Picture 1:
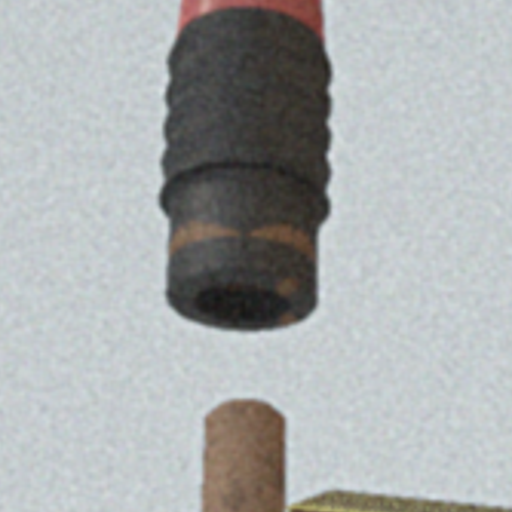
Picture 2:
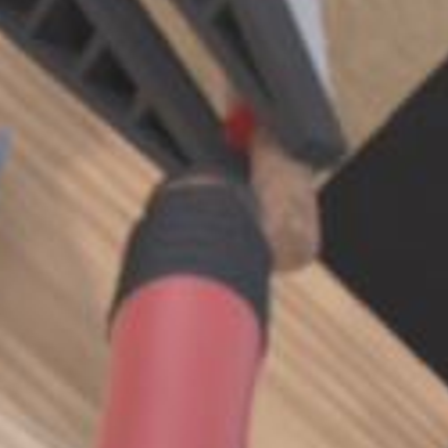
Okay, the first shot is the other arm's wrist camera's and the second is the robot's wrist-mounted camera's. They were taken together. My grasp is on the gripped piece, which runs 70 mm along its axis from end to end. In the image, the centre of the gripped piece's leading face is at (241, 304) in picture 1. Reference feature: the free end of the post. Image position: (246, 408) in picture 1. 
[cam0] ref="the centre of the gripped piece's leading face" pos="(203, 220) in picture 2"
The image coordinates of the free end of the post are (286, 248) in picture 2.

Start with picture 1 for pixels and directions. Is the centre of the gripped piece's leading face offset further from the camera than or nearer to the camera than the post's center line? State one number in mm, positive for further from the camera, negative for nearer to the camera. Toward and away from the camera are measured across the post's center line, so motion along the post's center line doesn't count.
-11.8
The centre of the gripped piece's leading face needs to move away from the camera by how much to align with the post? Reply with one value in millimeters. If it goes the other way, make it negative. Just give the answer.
11.8
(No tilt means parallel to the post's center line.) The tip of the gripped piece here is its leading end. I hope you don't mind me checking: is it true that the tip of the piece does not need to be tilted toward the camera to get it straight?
No
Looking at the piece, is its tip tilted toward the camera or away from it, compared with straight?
away
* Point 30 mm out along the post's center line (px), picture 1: (253, 147)
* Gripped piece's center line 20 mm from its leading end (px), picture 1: (248, 110)
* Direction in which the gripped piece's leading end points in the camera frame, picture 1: [-0.01, 0.96, -0.28]
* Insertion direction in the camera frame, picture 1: [0.00, 0.95, -0.33]
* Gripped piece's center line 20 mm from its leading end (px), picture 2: (191, 311)
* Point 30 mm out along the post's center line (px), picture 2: (295, 394)
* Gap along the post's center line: 5.5 mm
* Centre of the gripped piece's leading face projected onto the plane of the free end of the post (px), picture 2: (204, 198)
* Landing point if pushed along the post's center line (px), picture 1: (240, 360)
